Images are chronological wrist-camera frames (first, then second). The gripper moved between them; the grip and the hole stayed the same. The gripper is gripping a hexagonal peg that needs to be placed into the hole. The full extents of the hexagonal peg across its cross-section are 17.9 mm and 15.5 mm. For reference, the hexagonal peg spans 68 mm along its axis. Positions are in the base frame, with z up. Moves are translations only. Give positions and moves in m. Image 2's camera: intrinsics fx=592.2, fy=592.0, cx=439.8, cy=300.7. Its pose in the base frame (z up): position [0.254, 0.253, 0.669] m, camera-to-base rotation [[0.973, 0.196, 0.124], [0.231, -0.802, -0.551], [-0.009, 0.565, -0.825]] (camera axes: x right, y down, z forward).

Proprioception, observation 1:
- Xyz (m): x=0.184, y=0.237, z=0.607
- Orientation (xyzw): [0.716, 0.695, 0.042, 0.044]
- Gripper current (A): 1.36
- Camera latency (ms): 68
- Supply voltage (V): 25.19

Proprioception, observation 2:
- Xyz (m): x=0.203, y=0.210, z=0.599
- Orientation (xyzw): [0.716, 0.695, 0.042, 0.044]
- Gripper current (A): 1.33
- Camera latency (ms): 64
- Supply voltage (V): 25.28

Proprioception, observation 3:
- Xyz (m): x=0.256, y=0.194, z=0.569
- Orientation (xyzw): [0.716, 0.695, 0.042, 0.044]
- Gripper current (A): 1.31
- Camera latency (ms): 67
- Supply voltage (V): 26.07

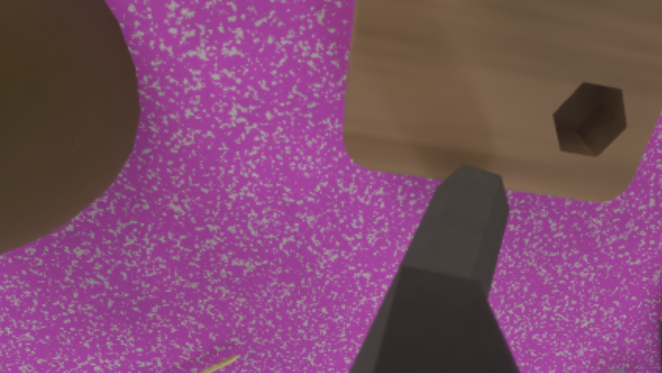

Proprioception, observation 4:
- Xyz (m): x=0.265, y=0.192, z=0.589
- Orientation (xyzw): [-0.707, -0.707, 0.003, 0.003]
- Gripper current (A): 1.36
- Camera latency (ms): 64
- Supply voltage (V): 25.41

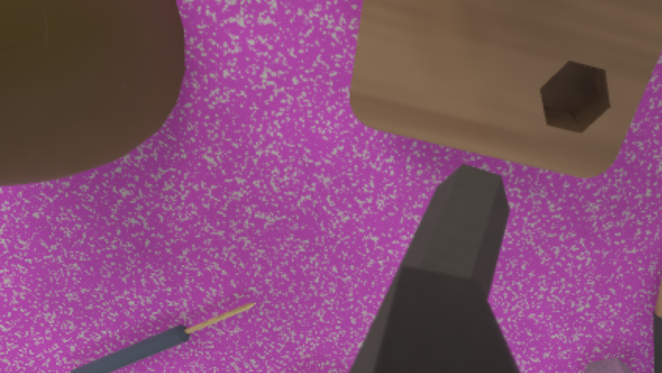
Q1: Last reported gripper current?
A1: 1.36 A
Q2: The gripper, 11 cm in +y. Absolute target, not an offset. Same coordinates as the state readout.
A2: x=0.265, y=0.302, z=0.589
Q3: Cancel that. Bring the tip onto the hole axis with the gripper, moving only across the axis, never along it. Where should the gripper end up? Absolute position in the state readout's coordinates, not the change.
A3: x=0.286, y=0.214, z=0.589
